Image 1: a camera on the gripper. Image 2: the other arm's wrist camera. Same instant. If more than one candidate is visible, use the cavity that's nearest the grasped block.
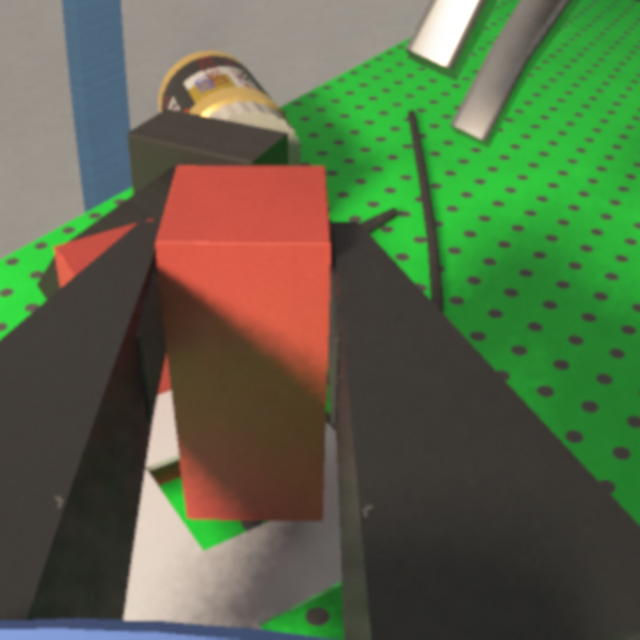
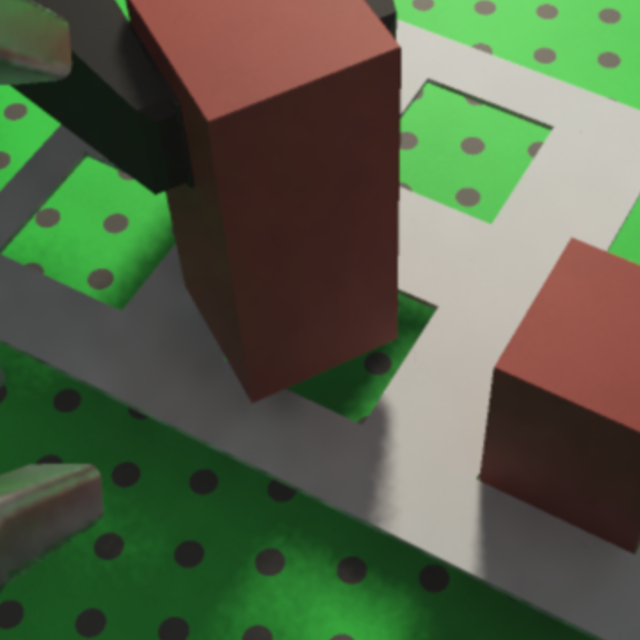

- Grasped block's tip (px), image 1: [257, 473]
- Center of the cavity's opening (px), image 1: [229, 483]
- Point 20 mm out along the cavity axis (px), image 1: [224, 421]
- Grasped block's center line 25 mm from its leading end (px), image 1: [253, 389]
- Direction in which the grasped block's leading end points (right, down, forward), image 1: [0.00, 0.91, 0.41]
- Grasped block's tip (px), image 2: [289, 312]
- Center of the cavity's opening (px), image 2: [331, 332]
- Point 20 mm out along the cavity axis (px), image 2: [328, 265]
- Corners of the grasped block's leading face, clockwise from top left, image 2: [185, 287], [324, 228], [397, 338], [252, 404]
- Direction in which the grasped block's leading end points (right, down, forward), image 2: [0.01, 0.55, 0.83]
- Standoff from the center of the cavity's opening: 7.0 mm
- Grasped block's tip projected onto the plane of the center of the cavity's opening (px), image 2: [291, 334]
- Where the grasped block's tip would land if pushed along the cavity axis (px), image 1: [258, 493]
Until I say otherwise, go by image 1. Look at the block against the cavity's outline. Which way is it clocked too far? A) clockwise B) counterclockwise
A
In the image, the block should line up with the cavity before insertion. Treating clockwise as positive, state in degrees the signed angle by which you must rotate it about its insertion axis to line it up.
-33°
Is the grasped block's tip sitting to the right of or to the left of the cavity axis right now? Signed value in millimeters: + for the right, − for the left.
+6.3
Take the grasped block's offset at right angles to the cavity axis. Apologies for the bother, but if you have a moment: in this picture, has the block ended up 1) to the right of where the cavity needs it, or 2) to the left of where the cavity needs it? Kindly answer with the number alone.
1
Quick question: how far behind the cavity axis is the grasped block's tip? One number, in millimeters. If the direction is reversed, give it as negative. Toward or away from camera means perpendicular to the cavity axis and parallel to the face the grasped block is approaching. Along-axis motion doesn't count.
-3.5
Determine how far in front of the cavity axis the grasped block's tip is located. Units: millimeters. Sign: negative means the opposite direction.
+3.5
